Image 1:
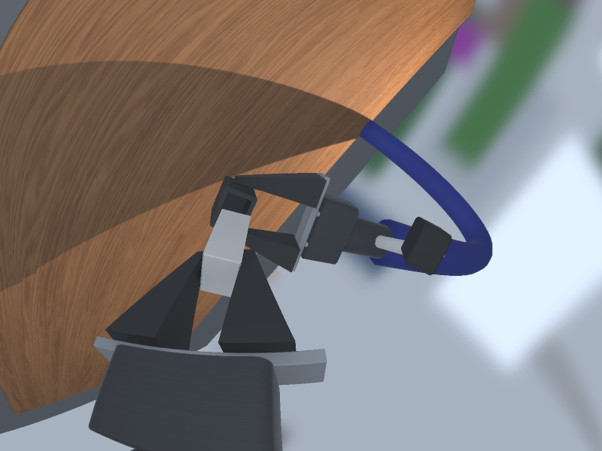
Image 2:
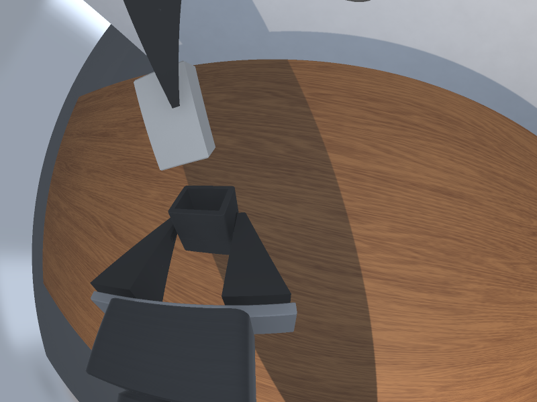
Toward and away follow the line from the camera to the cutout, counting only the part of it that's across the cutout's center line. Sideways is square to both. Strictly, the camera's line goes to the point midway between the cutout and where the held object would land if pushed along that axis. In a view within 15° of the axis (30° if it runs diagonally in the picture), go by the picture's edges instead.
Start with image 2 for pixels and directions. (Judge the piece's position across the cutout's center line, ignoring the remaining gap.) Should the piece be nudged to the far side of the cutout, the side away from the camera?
No
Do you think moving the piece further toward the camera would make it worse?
No
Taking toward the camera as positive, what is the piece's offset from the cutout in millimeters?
-1.5 mm
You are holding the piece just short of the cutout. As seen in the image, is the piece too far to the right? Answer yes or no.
No
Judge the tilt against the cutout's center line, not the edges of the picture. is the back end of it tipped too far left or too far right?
left
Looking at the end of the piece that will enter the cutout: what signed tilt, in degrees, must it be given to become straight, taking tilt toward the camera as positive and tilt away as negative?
-12.2°
